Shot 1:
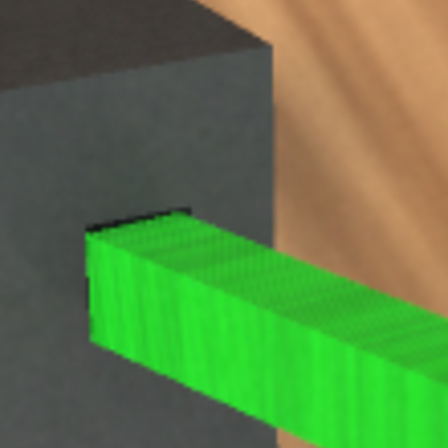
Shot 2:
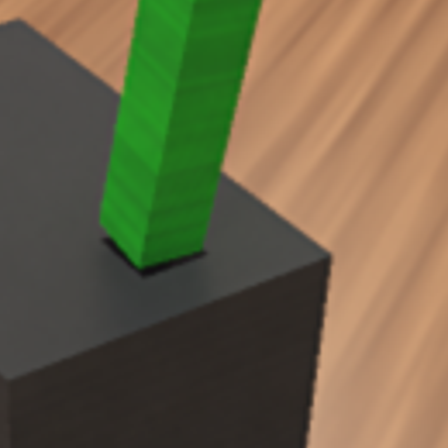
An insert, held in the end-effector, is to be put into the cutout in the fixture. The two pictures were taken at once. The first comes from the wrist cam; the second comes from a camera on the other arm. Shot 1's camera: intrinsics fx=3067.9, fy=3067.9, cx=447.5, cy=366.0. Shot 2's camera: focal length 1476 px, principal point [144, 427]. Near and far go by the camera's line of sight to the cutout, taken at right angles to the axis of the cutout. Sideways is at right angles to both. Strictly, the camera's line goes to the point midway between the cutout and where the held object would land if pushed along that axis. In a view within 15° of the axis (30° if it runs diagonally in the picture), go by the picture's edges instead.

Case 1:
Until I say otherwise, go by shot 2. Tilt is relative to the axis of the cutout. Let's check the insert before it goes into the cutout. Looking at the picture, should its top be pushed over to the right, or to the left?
Left

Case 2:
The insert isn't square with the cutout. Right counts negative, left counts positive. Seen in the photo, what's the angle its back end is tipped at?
-8°

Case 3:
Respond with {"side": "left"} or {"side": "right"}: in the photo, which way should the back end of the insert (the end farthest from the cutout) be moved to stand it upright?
{"side": "left"}

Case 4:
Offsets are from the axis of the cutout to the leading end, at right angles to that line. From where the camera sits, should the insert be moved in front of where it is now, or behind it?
in front

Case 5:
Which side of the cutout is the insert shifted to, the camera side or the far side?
The far side, 0.7 mm.

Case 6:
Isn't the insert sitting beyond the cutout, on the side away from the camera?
Yes

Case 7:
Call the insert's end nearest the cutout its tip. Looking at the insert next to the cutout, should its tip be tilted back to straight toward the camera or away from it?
Its tip should be tilted back toward the camera.

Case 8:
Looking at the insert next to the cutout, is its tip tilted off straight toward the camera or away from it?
Its tip is tilted off away from the camera.

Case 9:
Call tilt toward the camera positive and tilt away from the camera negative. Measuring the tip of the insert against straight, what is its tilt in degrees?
-4°
